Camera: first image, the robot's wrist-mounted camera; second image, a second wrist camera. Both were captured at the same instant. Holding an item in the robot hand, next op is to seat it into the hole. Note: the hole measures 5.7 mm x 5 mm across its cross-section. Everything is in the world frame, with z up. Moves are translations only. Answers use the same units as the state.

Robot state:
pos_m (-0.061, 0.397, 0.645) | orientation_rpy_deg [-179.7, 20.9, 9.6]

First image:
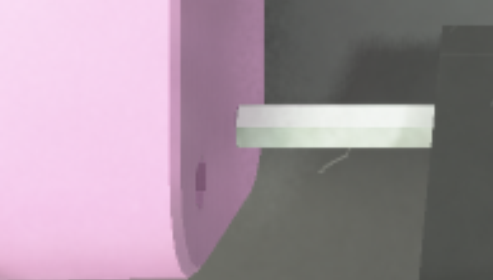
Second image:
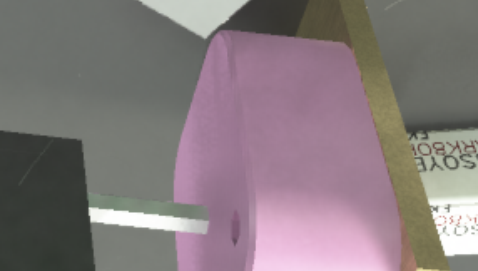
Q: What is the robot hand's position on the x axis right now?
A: -0.061
